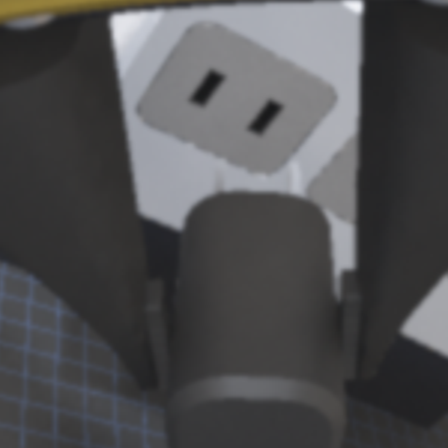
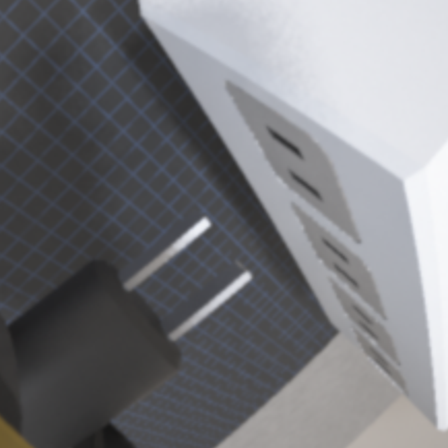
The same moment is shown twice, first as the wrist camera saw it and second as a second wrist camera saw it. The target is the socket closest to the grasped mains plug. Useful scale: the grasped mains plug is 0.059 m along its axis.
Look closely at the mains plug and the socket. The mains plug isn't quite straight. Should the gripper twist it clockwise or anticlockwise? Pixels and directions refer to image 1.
clockwise
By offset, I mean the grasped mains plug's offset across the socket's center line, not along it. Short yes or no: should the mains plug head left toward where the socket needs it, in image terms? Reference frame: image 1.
Yes
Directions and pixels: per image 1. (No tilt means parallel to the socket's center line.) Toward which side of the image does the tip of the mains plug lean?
Right
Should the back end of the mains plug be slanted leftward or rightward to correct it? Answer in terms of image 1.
It should be slanted rightward.
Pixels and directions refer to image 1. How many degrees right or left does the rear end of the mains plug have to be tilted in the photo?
2.7° right.
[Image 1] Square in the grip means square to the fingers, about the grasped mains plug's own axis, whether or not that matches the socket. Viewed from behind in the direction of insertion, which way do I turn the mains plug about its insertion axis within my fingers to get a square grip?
Anticlockwise
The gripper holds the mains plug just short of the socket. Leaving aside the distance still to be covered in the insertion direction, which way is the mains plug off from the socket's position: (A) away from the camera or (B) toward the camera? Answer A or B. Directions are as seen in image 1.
A
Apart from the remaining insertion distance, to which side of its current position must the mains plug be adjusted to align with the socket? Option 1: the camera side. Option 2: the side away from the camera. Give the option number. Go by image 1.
1
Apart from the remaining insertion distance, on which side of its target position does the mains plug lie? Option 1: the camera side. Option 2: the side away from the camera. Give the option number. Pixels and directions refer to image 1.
2
